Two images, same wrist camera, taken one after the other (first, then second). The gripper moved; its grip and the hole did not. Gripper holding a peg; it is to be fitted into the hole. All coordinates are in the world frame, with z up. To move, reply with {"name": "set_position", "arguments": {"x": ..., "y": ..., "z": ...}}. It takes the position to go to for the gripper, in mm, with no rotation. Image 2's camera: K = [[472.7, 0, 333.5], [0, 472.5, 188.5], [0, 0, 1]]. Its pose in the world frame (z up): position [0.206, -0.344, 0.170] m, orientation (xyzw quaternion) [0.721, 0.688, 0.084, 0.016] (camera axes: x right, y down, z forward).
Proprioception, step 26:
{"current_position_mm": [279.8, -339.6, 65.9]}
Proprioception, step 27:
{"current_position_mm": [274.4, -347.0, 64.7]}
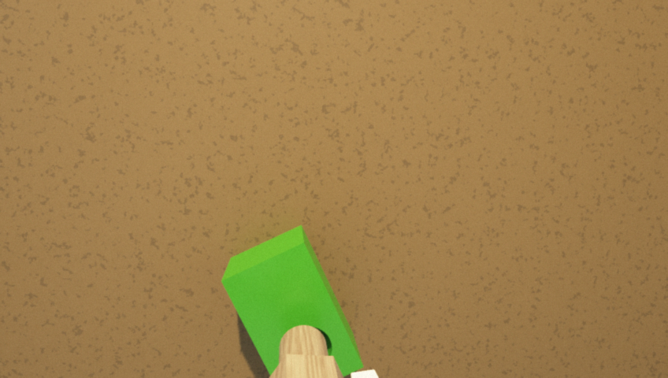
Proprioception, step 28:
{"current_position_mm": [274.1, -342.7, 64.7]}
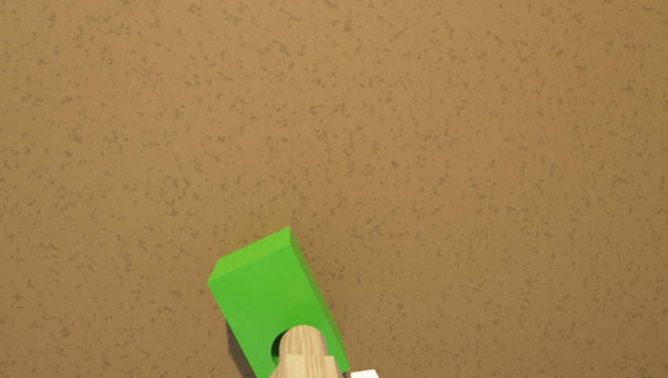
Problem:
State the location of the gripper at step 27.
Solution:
[274.4, -347.0, 64.7]
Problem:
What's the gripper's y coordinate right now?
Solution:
-342.7
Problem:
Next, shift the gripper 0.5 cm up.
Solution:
{"name": "set_position", "arguments": {"x": 274.1, "y": -342.7, "z": 69.7}}
